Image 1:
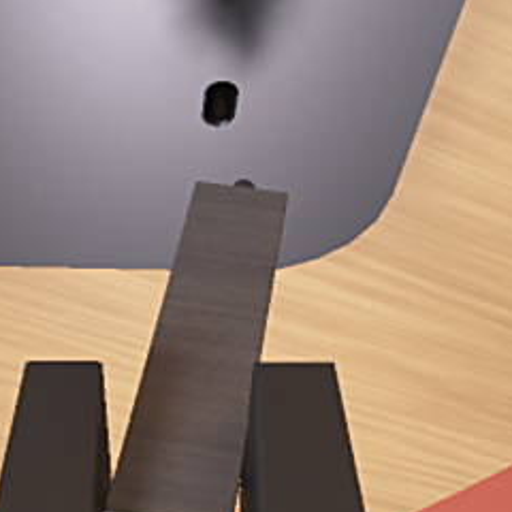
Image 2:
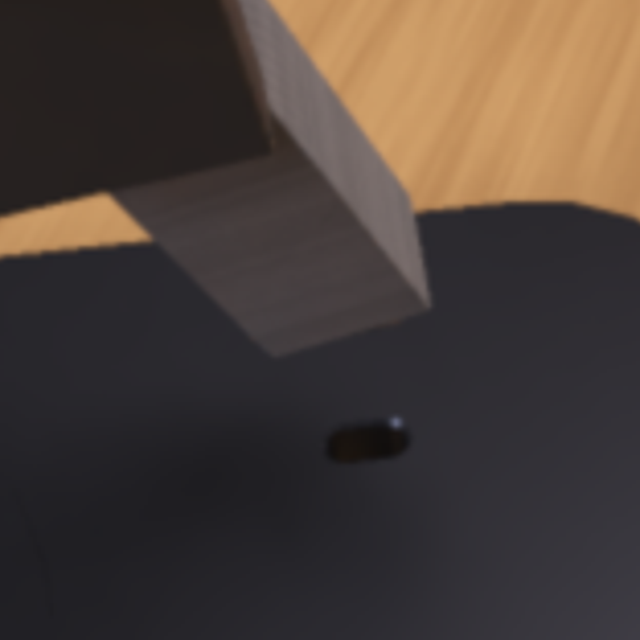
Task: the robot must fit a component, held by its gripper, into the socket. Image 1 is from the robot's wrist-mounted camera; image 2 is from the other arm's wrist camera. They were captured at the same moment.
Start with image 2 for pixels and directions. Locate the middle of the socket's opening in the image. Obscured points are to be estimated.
x=366, y=440

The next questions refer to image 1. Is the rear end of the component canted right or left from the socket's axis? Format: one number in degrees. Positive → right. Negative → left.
-8

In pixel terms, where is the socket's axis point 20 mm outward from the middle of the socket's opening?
x=222, y=254

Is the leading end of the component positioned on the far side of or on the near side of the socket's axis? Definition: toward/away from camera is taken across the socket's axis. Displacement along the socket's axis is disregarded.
Far side

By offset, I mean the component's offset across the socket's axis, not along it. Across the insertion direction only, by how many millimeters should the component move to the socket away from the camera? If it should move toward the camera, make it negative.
-2 mm

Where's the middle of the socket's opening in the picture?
x=219, y=104

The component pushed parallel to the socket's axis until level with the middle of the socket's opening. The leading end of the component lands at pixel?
x=240, y=114

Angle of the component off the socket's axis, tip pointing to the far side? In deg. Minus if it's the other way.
+20

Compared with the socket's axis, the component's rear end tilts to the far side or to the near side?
Near side

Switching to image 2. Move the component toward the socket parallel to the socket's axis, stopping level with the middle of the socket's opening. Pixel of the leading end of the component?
x=383, y=412

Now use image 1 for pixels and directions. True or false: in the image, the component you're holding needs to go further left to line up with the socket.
True

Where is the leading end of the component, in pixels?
x=242, y=202

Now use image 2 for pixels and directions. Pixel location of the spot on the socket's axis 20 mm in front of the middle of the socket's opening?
x=348, y=270

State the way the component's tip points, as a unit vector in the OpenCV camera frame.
[0.32, 0.46, 0.83]

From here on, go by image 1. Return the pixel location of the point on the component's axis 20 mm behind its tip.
x=217, y=316

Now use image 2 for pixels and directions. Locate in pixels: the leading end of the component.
x=375, y=314

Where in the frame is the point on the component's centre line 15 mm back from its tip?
x=293, y=218
